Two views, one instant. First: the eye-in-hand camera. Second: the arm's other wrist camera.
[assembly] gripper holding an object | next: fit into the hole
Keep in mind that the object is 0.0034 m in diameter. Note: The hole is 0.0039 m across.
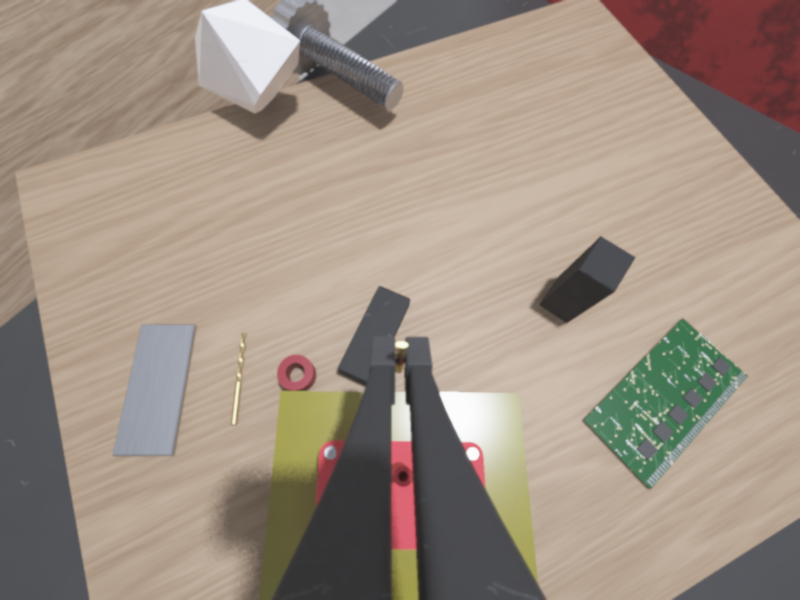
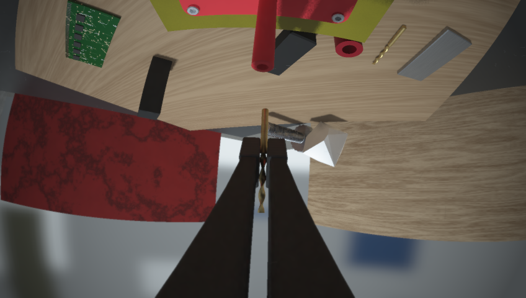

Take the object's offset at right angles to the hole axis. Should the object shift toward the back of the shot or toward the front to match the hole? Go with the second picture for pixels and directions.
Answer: Toward the front

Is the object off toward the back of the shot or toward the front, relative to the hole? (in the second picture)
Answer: Toward the back

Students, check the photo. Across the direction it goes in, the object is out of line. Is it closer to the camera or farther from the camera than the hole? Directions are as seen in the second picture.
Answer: Farther

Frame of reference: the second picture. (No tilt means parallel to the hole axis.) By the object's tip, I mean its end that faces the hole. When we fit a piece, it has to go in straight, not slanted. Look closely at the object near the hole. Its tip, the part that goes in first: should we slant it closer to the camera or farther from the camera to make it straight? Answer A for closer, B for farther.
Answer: A

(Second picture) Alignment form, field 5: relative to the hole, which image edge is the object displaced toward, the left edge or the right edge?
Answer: Right edge

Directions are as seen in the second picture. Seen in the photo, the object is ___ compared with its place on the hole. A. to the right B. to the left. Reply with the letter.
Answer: A

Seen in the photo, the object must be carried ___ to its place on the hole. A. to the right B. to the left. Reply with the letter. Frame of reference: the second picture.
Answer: B
